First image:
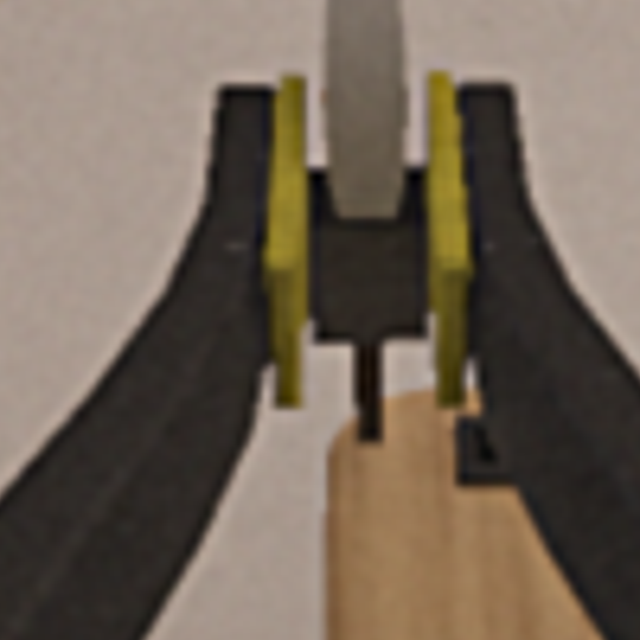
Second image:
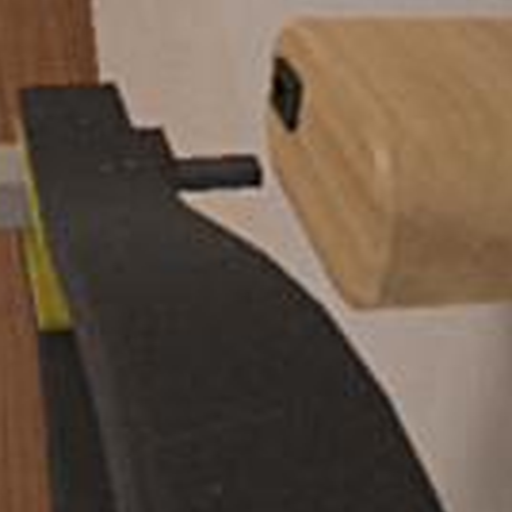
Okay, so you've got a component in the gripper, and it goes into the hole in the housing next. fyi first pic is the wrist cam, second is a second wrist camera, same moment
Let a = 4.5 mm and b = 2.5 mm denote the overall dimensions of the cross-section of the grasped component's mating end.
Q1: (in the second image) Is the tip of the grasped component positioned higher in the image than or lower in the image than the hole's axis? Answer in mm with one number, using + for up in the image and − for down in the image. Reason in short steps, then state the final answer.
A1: Leading end at (259, 170), hole at (281, 93)
Gap along the axis ≈ 1.7 mm
Pushed straight in, it lands at (272, 170)
Its miss has a component of 76.4 px down in the image
Scale that way ≈ 8.26 px/mm
Offset = 76.4 / 8.26 = 9.2 mm
=> -9.2
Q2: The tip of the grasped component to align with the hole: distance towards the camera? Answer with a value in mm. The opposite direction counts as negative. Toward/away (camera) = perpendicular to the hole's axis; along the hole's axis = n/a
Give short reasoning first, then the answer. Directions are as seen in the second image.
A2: The second image: leading end at (259, 170), hole at (281, 93)
The first image: leading end at (369, 428), hole at (494, 444)
Let g be the gap along the axis, d the offset away from the second image's camera, and s the offset downward in the second image
s ≈ 9.2 mm
In the second image it looks 2.8 mm out along the axis: 0.96 g + 0.29 d - 0.01 s = 2.8
In the first image it looks -10.2 mm across the axis (right is positive): -0.54 d - 0.84 s = -10.2
Solving: g = 1.6 mm, d = 4.6 mm
=> 4.6
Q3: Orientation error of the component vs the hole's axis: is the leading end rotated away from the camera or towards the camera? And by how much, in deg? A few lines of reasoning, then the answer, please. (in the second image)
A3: If it were straight, the component would be seen about 74° from end-on
It's seen about 75° from end-on
Its tail end leans 75 - 74 = 1° away from the camera, so its leading end points towards the camera
=> towards, 1 degree
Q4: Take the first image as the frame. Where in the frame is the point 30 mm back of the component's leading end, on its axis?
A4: (365, 102)
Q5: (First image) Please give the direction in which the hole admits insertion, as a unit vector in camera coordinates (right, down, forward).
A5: [-0.02, 0.87, 0.48]
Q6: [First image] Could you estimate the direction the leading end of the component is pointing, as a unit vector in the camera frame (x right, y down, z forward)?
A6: [0.02, 0.87, 0.49]
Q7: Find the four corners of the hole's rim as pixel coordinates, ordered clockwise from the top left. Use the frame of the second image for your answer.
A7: (276, 72), (288, 90), (285, 114), (274, 96)
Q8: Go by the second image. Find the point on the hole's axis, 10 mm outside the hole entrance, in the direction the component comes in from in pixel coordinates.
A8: (201, 94)
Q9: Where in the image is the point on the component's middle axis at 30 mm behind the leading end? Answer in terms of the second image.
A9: (19, 184)
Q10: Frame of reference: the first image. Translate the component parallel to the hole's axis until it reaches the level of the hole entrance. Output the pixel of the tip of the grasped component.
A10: (369, 445)
